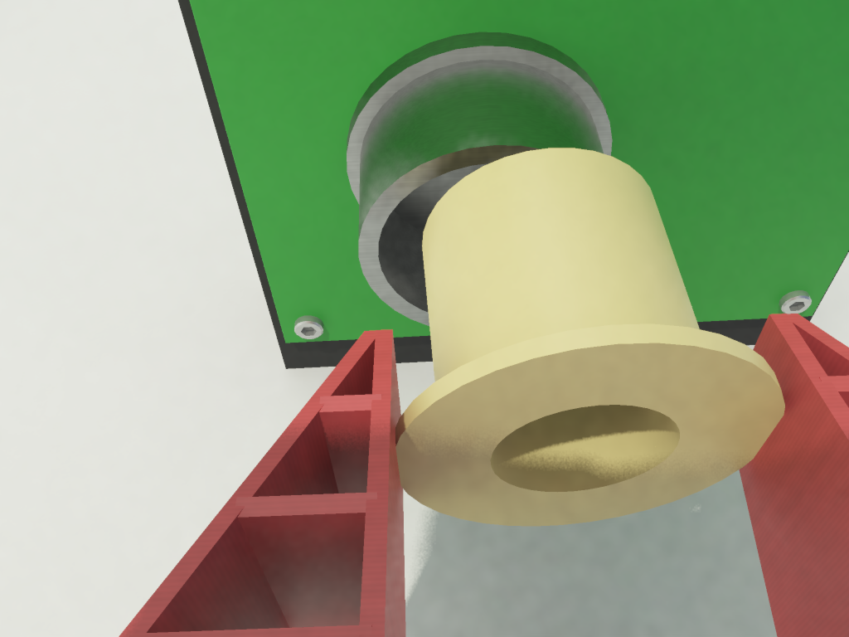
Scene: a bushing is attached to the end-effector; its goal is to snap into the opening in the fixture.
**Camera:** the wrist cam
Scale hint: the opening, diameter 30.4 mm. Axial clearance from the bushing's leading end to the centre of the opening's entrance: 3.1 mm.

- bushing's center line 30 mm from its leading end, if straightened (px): (576, 442)
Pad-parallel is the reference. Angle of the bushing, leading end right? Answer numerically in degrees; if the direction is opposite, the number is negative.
-3
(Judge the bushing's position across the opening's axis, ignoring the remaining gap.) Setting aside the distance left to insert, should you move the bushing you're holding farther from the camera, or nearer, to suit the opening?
Farther
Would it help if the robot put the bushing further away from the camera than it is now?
Yes
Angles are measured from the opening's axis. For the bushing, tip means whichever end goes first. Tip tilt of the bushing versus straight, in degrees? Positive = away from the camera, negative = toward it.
-3°
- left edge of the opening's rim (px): (381, 269)
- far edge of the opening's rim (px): (503, 319)
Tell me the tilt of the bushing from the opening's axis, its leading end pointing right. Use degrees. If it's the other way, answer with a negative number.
-1
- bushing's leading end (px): (538, 237)
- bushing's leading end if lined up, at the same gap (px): (492, 267)
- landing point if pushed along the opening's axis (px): (535, 220)
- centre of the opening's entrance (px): (489, 251)
